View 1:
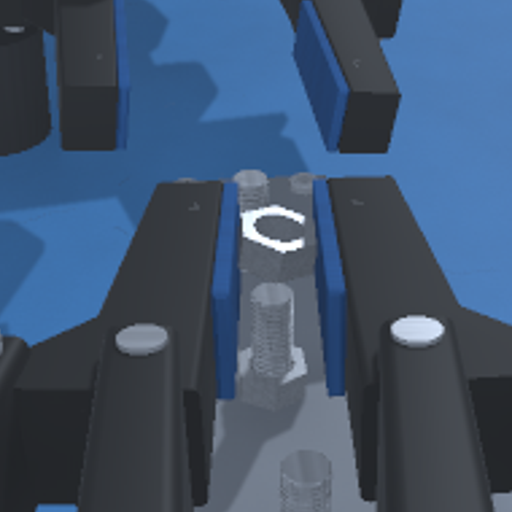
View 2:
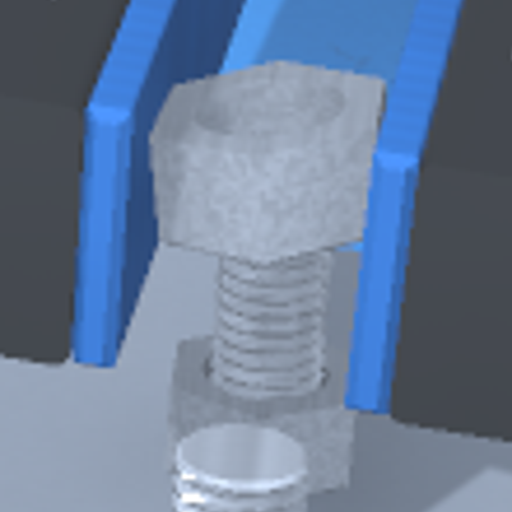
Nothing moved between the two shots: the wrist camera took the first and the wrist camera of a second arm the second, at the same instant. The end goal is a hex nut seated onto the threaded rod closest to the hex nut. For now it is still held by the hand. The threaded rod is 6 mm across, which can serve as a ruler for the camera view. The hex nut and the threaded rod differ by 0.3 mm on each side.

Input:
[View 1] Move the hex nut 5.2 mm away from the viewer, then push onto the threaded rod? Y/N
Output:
No. Swing the hex nut's tail end 9° to the left, pivoting on its bottom. Then make that move, and push it straight on.
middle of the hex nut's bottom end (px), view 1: (273, 260)
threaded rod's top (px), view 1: (272, 293)
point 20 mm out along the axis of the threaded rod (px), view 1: (273, 167)
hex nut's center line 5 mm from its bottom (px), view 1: (279, 228)
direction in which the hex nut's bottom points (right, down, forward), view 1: [-0.15, 0.88, 0.44]
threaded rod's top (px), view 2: (243, 453)
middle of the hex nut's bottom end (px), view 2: (277, 217)
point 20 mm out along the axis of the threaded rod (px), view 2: (277, 18)
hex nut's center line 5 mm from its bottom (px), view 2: (268, 109)
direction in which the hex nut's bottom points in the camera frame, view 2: [0.08, 0.90, 0.43]
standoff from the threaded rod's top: 8.9 mm
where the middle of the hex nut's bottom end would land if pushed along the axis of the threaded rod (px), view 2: (262, 401)
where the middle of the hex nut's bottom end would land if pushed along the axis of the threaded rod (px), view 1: (272, 315)

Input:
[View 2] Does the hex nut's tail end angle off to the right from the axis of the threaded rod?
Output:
no
